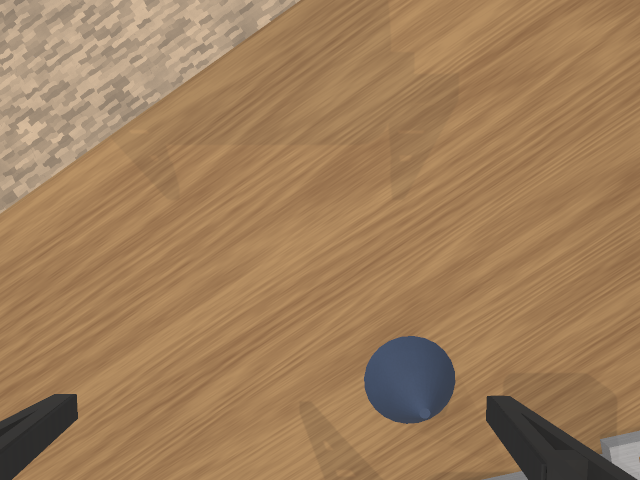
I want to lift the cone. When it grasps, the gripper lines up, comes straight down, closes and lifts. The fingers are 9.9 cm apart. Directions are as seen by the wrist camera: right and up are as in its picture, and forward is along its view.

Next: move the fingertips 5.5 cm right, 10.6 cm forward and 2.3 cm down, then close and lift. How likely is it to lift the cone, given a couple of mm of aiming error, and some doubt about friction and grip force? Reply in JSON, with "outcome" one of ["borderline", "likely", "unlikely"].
{"outcome": "unlikely"}

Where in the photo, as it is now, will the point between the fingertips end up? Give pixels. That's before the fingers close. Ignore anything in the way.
[415, 373]

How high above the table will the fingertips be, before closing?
2.2 cm

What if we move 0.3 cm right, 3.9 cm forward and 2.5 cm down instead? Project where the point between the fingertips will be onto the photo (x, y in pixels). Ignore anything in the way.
[299, 439]

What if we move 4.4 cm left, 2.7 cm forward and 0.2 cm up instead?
[143, 366]

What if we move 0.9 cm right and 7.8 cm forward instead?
[318, 338]
